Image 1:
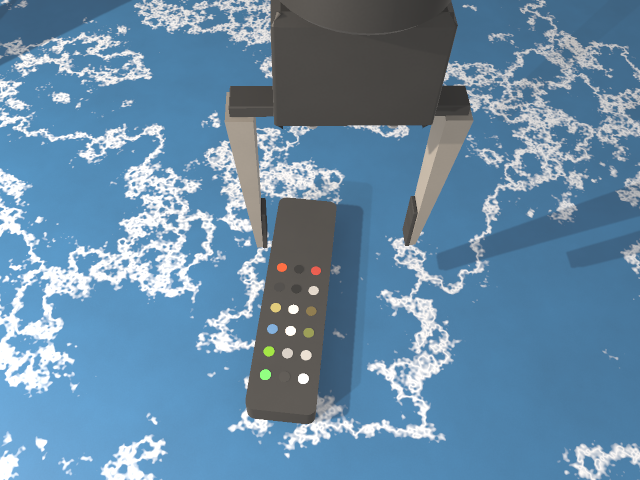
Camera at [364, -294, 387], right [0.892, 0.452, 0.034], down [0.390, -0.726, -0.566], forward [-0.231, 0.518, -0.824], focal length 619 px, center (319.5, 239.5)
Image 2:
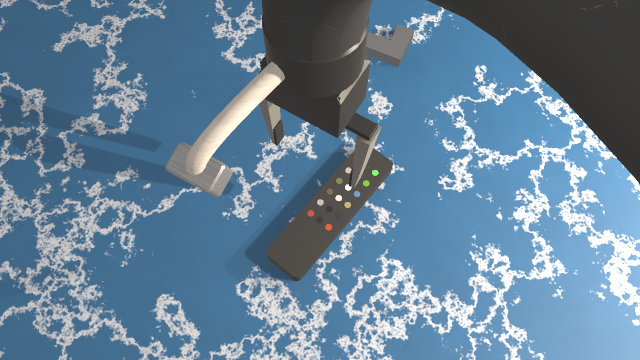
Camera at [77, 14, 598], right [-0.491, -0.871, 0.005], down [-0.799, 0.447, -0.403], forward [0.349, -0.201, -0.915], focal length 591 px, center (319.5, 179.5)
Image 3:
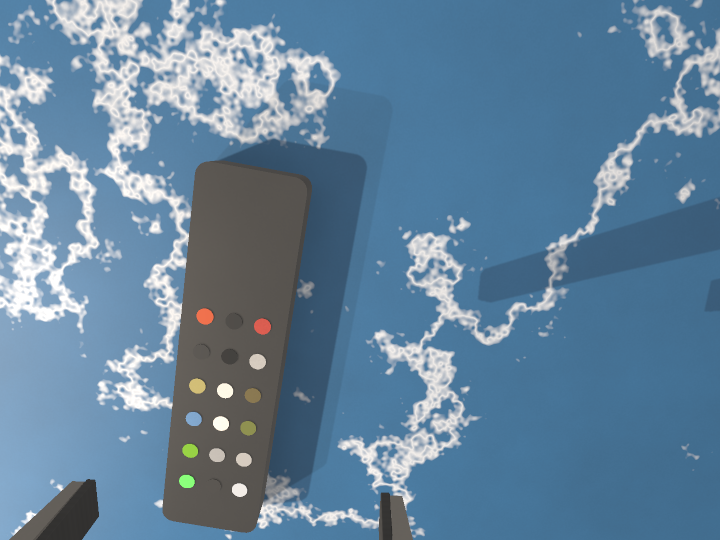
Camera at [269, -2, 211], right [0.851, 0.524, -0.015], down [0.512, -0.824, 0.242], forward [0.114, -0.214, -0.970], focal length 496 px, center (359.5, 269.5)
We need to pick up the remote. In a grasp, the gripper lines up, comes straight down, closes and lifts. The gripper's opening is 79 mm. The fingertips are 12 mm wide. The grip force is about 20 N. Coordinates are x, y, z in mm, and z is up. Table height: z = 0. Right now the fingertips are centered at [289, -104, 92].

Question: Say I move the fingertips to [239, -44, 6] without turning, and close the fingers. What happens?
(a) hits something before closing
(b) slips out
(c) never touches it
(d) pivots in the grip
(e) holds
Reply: e
